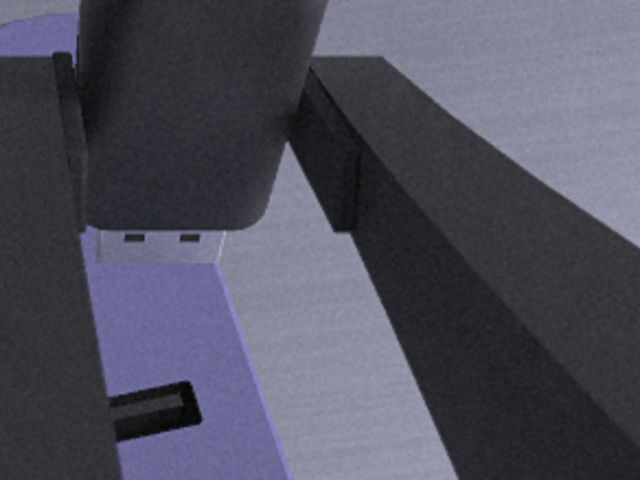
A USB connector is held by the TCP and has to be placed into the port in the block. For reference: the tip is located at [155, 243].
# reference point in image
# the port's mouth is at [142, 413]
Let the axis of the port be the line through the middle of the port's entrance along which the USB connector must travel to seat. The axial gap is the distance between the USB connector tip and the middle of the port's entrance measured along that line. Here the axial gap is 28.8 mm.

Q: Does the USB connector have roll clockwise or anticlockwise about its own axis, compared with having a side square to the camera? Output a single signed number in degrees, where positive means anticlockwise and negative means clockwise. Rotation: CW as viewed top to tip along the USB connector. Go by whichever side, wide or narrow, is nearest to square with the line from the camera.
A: +13

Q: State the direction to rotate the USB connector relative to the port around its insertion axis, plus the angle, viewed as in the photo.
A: counterclockwise, 12°

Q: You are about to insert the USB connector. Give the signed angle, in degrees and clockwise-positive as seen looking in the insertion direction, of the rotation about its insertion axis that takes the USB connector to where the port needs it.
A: -12°

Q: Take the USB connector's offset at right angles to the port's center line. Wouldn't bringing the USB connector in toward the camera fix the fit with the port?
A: Yes

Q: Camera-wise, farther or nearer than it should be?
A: Farther

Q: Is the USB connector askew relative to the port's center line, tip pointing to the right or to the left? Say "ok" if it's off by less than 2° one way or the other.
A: ok
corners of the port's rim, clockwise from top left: [82, 402], [190, 379], [204, 423], [94, 448]
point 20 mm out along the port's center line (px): [158, 339]
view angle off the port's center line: 21°
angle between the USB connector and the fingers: 53°
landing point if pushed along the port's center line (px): [133, 360]
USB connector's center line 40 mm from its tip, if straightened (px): [199, 6]
